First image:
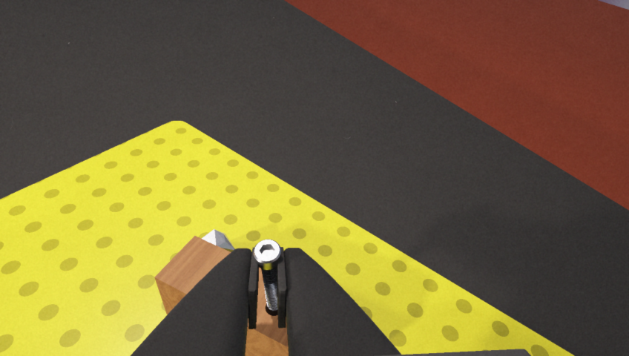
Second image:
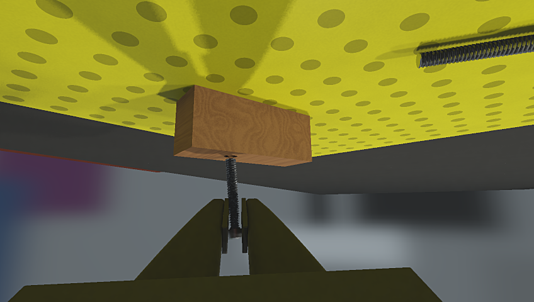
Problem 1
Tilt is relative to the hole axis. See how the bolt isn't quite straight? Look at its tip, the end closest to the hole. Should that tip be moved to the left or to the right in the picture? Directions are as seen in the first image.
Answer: Left
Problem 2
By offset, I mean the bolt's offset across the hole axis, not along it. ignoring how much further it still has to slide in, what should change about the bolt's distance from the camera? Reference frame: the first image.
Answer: make it closer
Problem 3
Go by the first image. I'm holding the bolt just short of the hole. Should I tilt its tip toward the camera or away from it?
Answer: Toward the camera.
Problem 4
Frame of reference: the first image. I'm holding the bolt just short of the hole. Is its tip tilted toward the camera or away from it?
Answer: Away from the camera.
